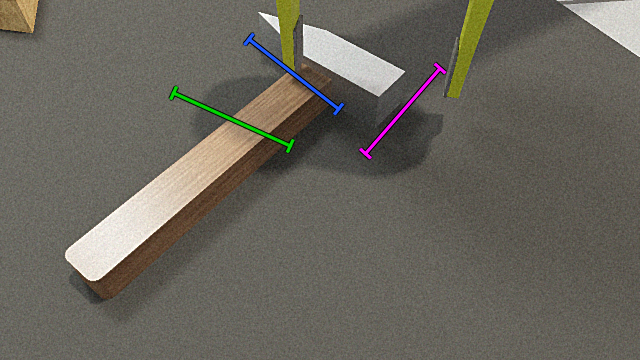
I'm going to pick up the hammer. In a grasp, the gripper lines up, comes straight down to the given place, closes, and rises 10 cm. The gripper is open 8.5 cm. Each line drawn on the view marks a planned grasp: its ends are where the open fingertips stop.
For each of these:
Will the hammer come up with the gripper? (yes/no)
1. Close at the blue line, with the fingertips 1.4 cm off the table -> yes
